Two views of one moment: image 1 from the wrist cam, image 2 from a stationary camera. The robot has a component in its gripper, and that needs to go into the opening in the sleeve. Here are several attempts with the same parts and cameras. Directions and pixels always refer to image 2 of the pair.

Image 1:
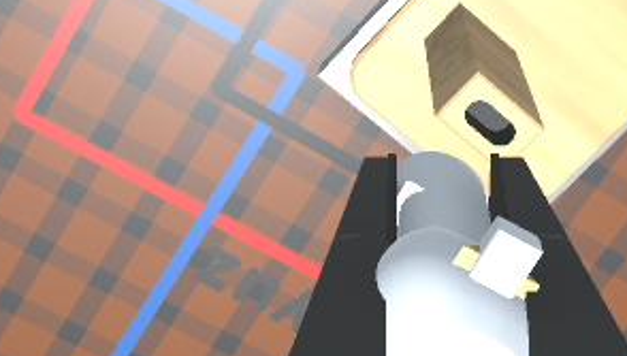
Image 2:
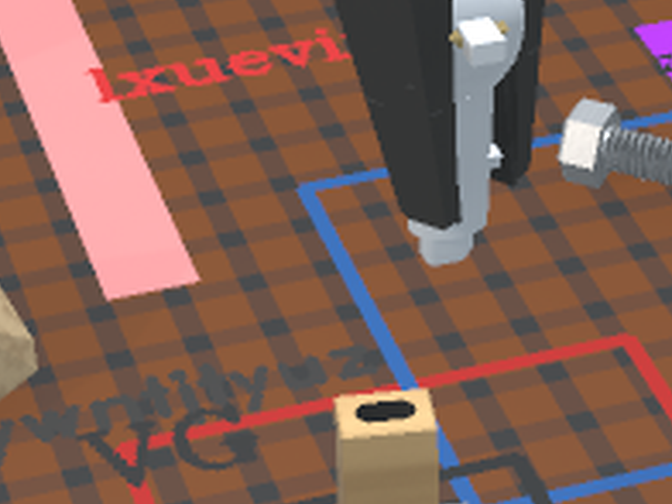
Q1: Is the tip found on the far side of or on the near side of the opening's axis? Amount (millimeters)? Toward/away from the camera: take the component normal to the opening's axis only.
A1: far side, 3.8 mm
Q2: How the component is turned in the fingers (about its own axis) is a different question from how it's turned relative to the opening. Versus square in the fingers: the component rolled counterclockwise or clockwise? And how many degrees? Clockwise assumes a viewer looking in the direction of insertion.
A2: clockwise, 30 degrees
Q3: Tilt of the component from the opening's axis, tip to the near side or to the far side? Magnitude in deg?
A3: 0 degrees
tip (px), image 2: [445, 258]
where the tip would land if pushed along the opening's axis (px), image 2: [446, 392]
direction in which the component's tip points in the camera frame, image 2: [-0.04, 0.72, 0.69]

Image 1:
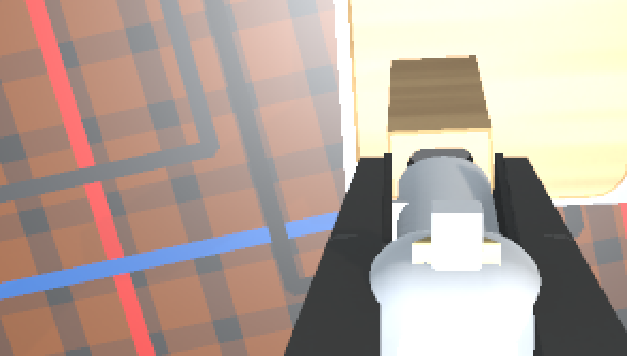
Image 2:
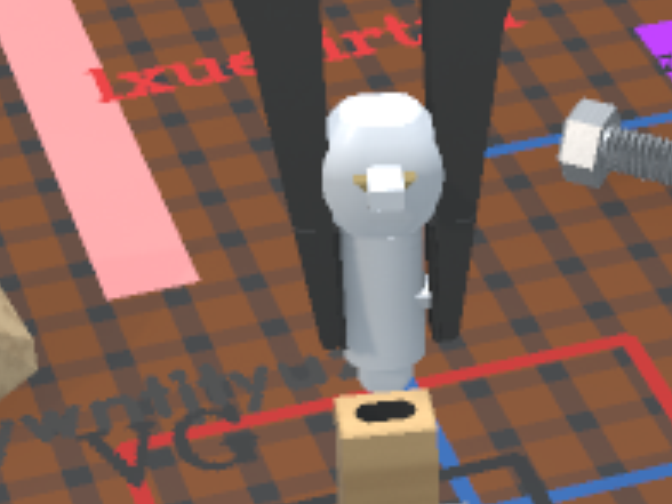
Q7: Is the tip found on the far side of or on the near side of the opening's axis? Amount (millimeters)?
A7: near side, 1.4 mm
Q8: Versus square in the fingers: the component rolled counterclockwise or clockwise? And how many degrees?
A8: 0 degrees
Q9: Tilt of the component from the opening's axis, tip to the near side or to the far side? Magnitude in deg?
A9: 0 degrees
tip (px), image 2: [385, 386]
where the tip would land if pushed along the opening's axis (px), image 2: [386, 417]
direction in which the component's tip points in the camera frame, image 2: [0.00, 0.73, 0.69]

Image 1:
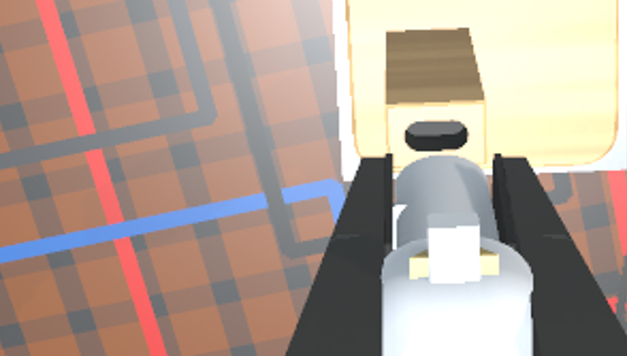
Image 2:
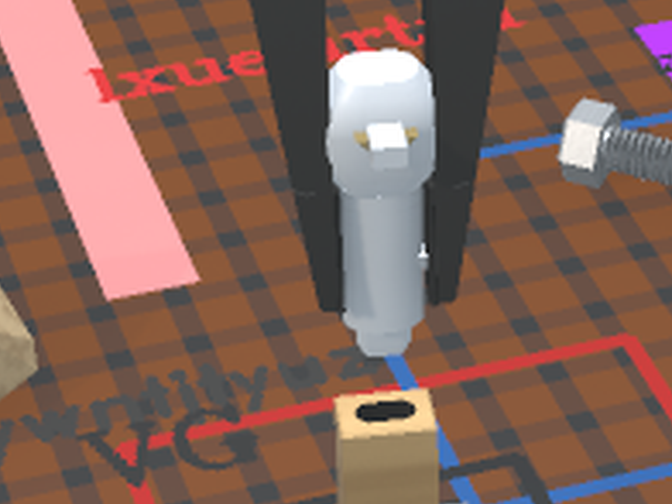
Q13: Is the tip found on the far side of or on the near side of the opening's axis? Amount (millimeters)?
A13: near side, 0.3 mm
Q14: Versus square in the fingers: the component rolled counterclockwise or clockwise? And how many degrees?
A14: counterclockwise, 2 degrees
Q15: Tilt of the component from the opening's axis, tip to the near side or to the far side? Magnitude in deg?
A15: 0 degrees
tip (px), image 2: [384, 350]
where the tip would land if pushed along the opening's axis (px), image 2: [385, 412]
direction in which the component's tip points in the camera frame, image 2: [0.00, 0.73, 0.68]

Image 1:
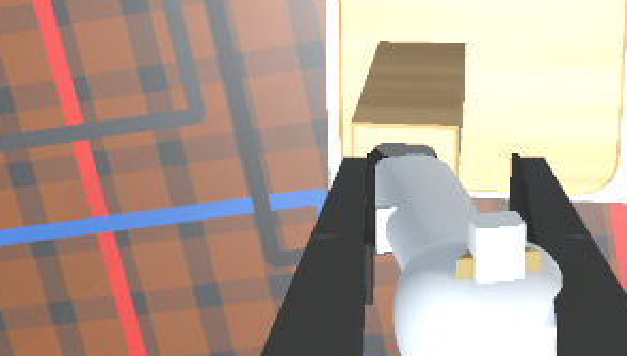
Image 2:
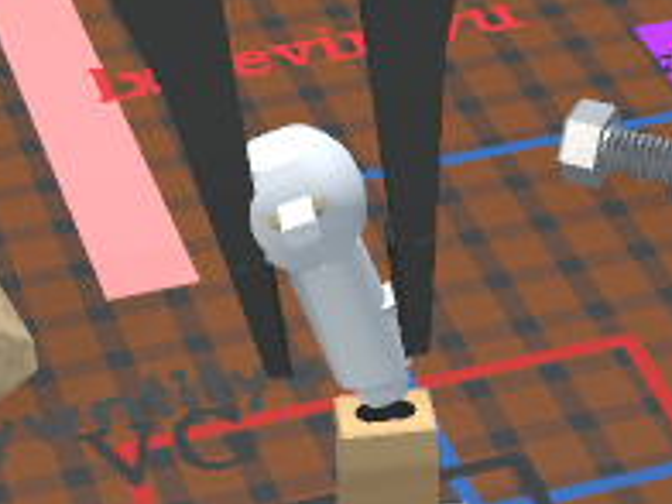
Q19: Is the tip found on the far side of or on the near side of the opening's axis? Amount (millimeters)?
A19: near side, 0.1 mm
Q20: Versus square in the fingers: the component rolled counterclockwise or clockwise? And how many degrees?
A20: 0 degrees
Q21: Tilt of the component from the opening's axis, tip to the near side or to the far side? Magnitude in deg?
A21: far side, 2 degrees
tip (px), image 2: [388, 398]
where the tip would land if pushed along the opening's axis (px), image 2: [388, 411]
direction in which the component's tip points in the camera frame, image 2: [0.30, 0.66, 0.68]
